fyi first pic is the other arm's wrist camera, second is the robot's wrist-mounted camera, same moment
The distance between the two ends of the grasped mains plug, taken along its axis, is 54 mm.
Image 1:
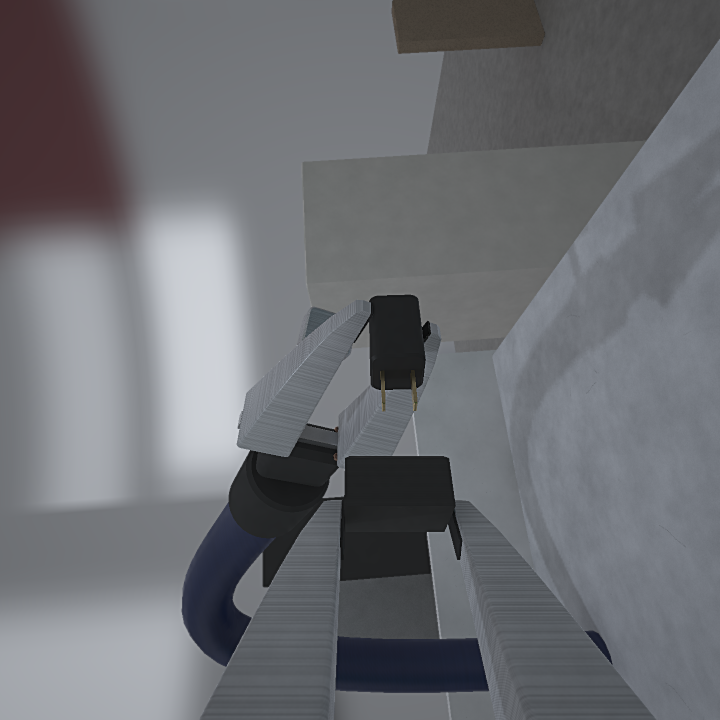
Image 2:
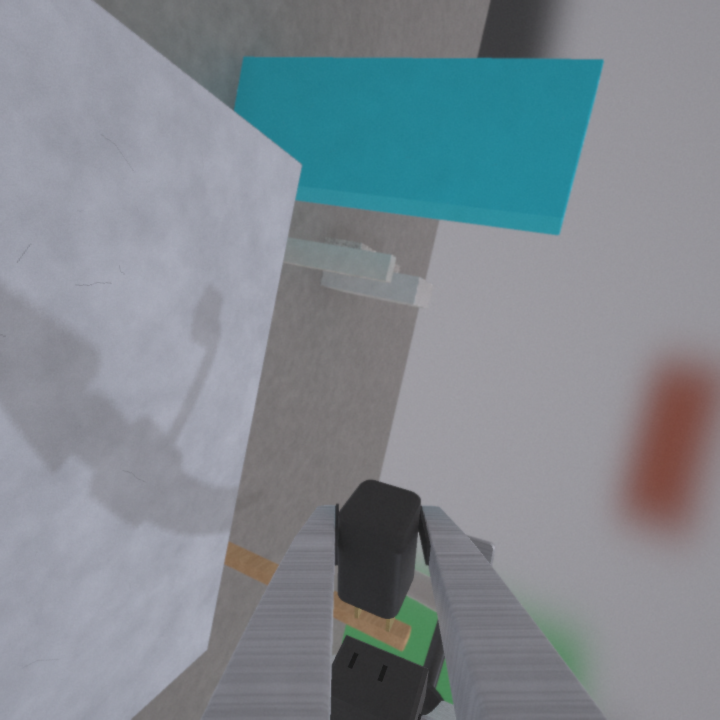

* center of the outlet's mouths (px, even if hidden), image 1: (406, 466)
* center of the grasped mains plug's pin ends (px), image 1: (399, 407)
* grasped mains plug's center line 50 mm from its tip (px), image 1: (393, 318)
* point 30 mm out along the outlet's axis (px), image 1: (401, 399)
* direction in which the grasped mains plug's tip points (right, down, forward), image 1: [0.00, 0.78, -0.63]
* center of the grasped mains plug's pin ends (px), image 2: (374, 618)
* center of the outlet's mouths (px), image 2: (367, 666)
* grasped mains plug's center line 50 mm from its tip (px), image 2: (380, 512)
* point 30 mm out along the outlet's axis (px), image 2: (370, 612)
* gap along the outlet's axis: 25.1 mm
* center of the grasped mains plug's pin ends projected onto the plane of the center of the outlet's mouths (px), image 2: (372, 663)
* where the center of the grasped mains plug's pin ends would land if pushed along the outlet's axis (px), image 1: (403, 464)
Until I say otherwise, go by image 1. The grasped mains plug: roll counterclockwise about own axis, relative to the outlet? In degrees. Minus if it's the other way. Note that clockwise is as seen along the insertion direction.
-2
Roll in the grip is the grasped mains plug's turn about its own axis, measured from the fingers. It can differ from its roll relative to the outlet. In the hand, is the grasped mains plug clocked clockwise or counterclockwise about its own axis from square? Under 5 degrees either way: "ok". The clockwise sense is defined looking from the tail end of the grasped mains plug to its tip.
clockwise
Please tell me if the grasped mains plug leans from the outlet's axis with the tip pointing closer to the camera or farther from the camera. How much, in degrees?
0 degrees
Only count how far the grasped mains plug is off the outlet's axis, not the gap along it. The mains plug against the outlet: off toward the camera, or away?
toward the camera
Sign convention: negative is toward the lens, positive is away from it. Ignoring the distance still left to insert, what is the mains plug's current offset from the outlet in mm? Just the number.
-1.9
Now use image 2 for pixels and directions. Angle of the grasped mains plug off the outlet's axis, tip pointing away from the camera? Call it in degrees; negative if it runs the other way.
0
